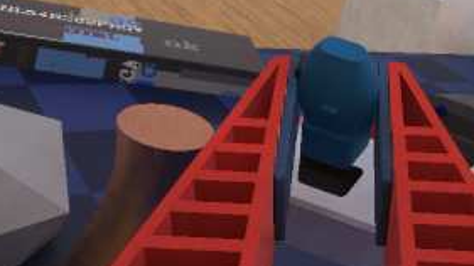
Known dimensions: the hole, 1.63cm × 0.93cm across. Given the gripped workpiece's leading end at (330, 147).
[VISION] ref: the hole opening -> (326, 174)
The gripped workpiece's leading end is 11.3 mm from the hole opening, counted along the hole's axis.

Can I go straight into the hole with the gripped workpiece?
Yes. It's lined up and straight, so guide it straight in.

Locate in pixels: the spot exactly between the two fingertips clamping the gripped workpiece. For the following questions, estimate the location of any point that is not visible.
(337, 90)

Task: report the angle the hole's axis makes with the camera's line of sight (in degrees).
32°

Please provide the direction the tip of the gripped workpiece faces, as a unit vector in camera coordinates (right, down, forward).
[-0.09, 0.71, 0.70]

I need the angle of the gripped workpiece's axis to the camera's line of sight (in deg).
34°

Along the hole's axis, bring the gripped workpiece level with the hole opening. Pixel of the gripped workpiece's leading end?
(326, 173)

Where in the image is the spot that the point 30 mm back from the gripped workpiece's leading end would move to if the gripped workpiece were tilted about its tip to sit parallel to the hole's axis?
(340, 62)

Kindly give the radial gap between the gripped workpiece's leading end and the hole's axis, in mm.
0.0 mm
